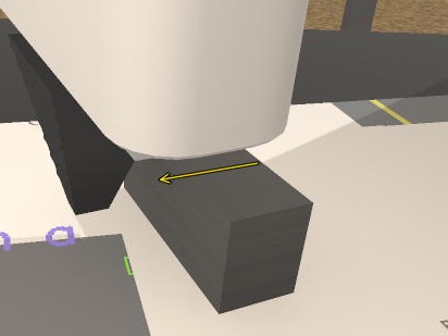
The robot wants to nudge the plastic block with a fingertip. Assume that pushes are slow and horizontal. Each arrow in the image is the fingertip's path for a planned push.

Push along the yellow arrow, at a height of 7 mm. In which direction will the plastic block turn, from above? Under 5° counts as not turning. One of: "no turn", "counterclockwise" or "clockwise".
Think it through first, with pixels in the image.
The push goes from (257, 163) to (160, 179).
In the image, it goes mostly left.
The center of mass is at (200, 193). Projected to the push's height, it's at (198, 214).
The push's line passes above the center of mass.
Pushing left, above the center of mass, turns it counterclockwise.
Answer: counterclockwise
